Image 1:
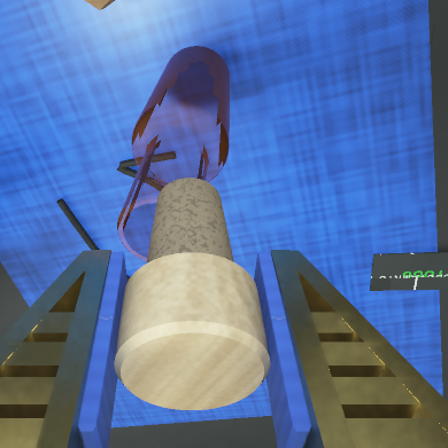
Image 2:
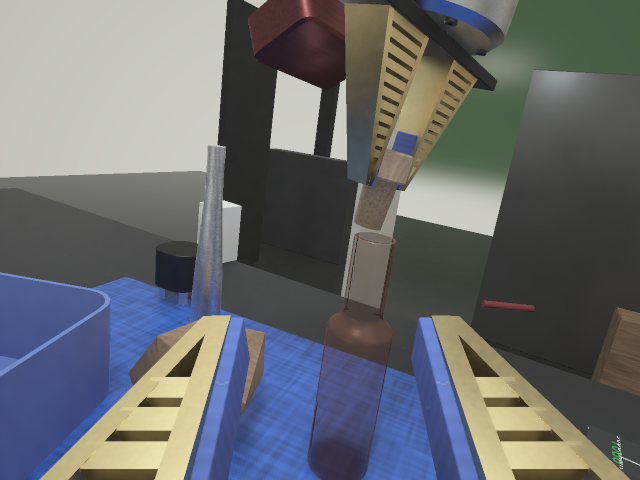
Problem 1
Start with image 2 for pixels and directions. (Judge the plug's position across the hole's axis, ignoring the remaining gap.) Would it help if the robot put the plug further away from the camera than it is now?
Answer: No

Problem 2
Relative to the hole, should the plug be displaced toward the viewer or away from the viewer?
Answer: Toward the viewer

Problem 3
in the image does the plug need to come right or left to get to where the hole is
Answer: right

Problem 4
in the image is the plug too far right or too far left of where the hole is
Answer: too far left

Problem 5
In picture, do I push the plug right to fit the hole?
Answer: Yes

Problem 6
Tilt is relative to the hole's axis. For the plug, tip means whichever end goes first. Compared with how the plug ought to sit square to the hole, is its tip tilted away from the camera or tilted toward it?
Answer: Toward it

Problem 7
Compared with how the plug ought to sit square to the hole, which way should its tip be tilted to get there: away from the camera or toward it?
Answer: Away from the camera

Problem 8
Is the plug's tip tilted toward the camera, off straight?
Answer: Yes.

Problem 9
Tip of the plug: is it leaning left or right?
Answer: Left.
